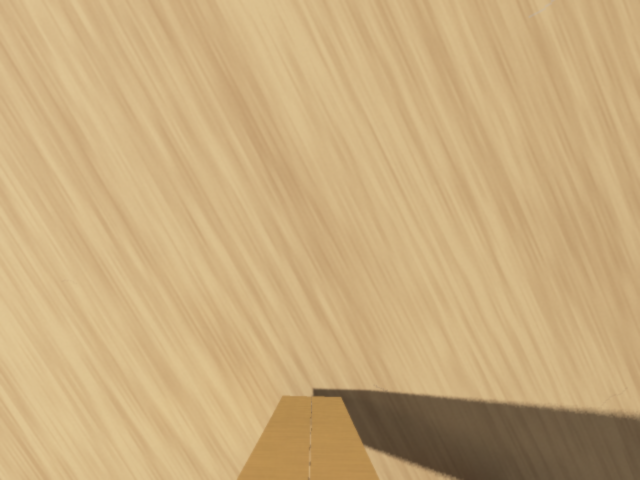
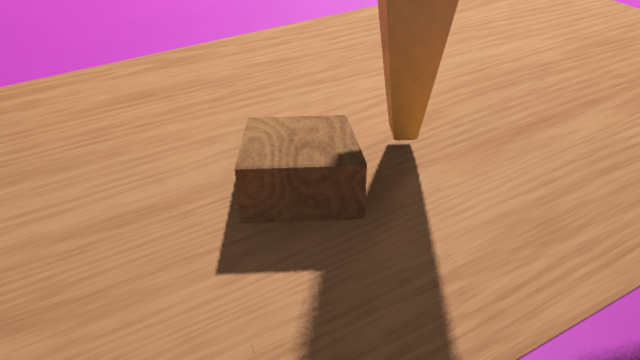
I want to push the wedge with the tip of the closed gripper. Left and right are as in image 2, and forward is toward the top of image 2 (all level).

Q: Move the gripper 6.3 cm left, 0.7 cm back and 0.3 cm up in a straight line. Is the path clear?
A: No
